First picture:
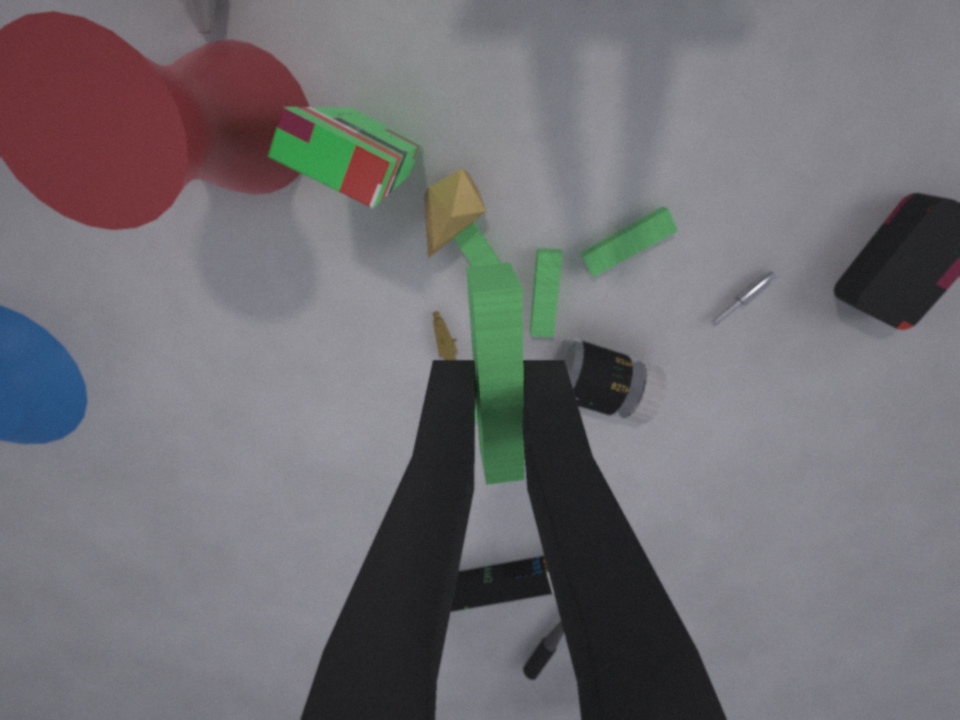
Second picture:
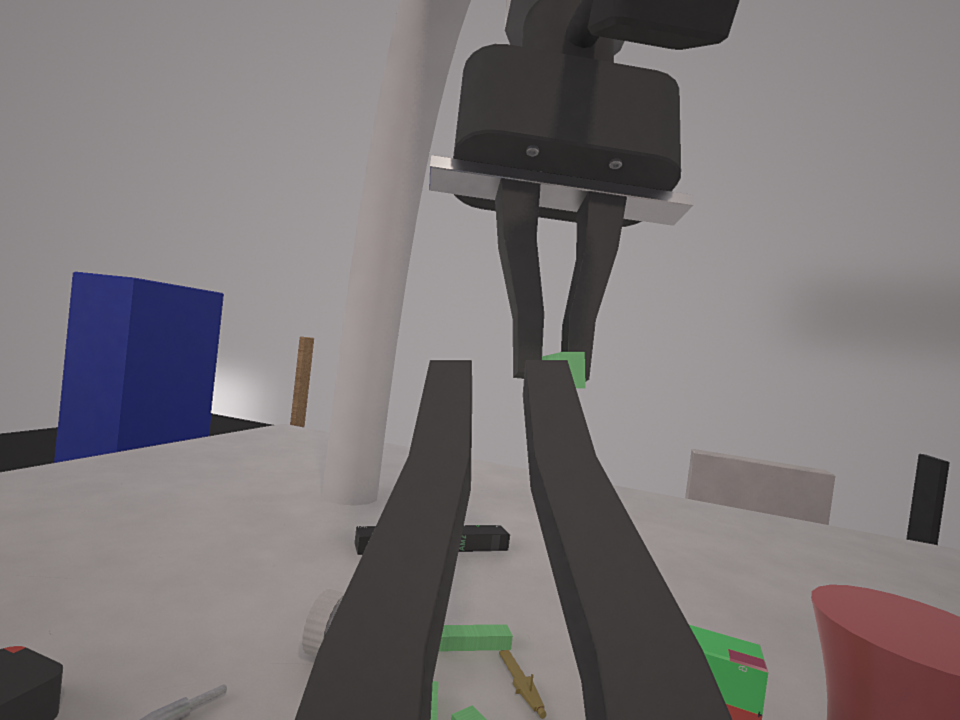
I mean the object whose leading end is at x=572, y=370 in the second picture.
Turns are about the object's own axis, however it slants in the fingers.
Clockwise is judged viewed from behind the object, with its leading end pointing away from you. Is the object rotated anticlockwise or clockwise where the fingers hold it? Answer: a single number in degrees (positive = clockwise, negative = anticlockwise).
7

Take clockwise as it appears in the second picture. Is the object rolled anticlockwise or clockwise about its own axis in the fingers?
anticlockwise

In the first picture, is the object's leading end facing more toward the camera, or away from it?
toward

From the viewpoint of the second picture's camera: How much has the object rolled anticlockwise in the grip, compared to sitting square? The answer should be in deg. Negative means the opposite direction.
7
